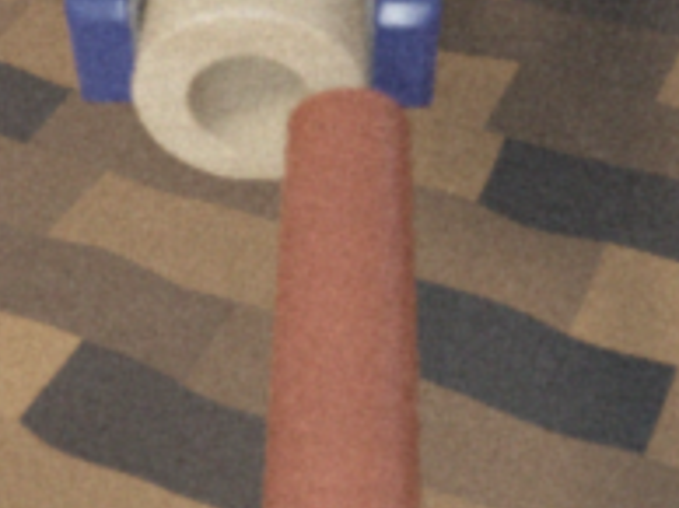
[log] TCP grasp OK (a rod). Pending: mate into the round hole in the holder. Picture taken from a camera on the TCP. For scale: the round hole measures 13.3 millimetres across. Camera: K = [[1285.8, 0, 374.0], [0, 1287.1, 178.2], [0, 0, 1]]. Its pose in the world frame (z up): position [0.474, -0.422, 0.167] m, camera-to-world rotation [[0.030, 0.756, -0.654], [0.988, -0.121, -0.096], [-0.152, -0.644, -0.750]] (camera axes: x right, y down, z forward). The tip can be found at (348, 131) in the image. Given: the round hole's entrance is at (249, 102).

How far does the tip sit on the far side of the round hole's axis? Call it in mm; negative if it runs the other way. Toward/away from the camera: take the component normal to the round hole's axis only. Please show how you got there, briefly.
Tip at (348, 131), round hole at (249, 102)
Gap along the axis ≈ 3.0 mm
Pushed straight in, it lands at (348, 111)
Its miss has a component of 3.7 px further from the camera
Scale that way ≈ 6.91 px/mm
Offset = 3.7 / 6.91 = 0.5 mm
Final answer: 0.5
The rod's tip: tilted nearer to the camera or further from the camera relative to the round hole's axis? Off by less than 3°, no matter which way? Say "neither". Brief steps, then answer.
If it were straight, the rod would be seen about 45° from end-on
It's seen about 47° from end-on
Its back end leans 47 - 45 = 2° further from the camera, so its tip points nearer to the camera
Final answer: neither
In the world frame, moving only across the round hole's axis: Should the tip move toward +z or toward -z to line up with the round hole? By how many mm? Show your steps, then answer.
Move to the right ≈ -10.4 mm, along [0.03, 0.97, -0.23]
Move further from the camera ≈ -0.5 mm, along [0.04, -0.23, -0.97]
z: -10.4 × -0.23 + -0.5 × -0.97 = 2.9 mm
Final answer: +z, 2.9 mm
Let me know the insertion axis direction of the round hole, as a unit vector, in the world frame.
[-1.00, 0.02, -0.05]
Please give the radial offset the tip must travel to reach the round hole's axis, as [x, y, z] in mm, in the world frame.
[-0.3, -10.0, 2.9]
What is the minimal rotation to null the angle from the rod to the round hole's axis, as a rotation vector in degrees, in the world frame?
[0, -3, 0]
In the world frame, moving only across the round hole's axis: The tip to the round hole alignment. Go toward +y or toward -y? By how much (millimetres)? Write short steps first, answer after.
Move to the right ≈ -10.4 mm, along [0.03, 0.97, -0.23]
Move further from the camera ≈ -0.5 mm, along [0.04, -0.23, -0.97]
y: -10.4 × 0.97 + -0.5 × -0.23 = -10.0 mm
Final answer: -y, 10.0 mm
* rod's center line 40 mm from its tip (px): (342, 481)
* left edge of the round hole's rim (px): (186, 98)
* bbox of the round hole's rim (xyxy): [186, 54, 312, 146]
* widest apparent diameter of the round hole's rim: 127 px
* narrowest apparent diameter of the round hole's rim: 92 px
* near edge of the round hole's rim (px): (250, 54)
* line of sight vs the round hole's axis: 43°
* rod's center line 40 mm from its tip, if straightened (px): (343, 471)
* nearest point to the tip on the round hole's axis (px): (247, 122)
